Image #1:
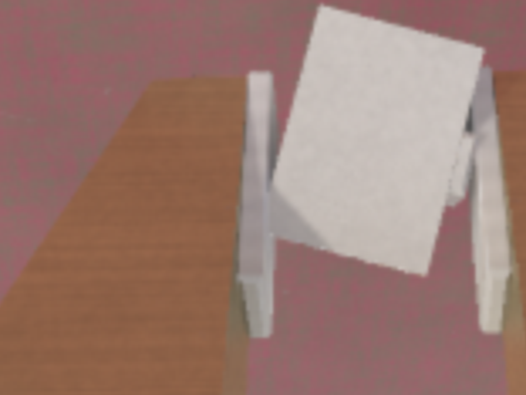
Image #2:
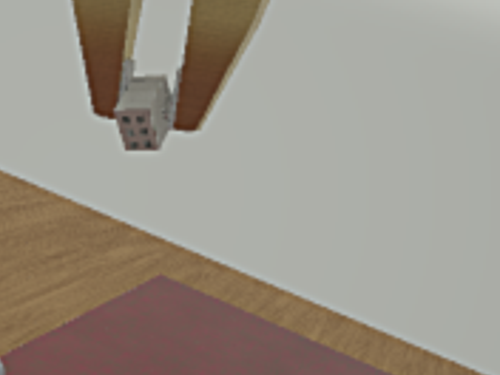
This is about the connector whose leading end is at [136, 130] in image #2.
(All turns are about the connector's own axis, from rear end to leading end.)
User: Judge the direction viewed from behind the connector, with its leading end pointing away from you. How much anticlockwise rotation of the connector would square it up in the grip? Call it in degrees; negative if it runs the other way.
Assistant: 16
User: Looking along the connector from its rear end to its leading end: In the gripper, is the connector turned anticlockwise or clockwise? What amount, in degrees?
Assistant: 16 deg clockwise
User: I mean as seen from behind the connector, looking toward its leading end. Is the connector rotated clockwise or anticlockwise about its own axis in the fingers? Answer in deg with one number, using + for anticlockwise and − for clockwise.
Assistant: -16
